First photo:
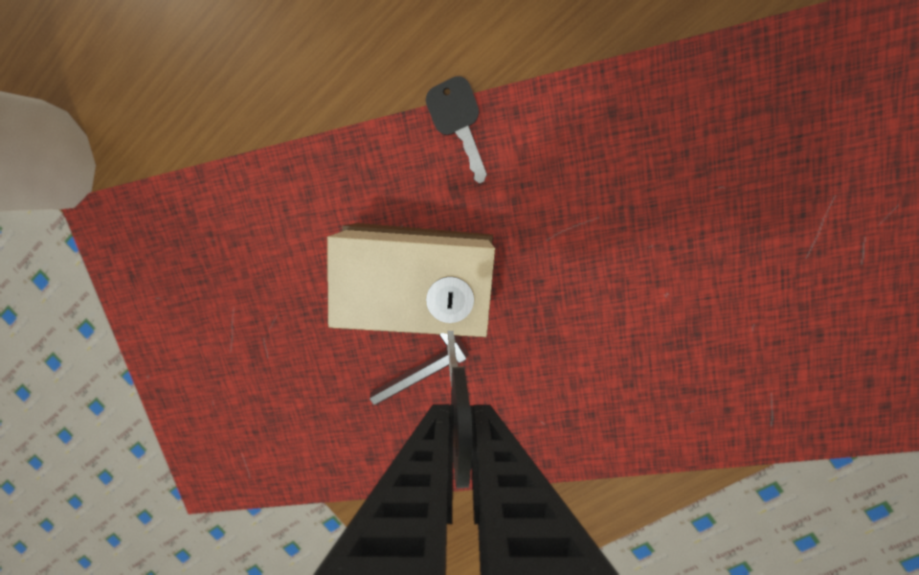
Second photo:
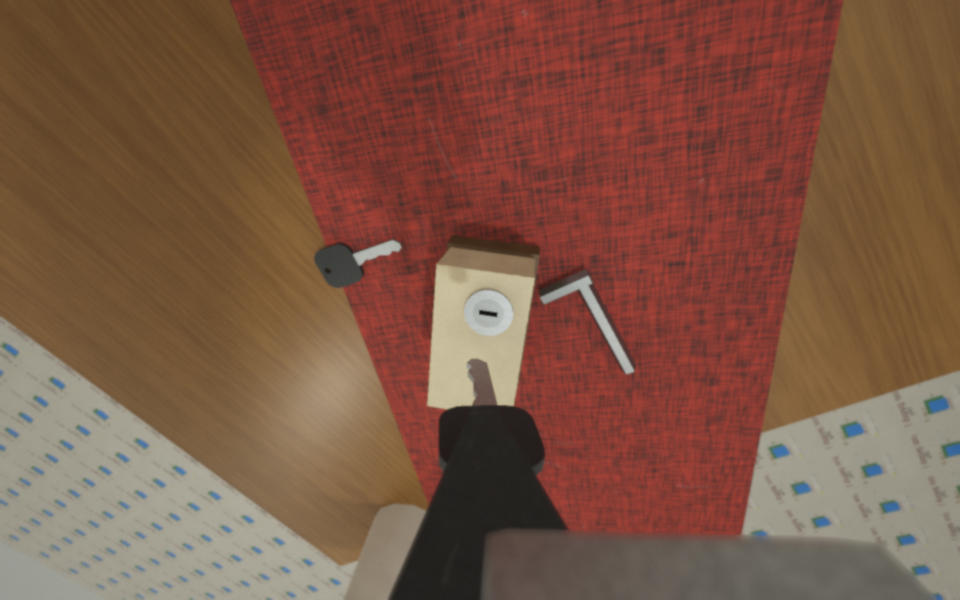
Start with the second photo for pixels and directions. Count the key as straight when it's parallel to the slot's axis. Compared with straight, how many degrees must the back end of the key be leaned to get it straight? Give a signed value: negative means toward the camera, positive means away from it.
+7°
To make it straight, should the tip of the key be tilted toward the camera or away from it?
The tip should be tilted 7° toward the camera.
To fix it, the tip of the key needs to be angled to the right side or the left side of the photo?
It needs to be angled to the right side.
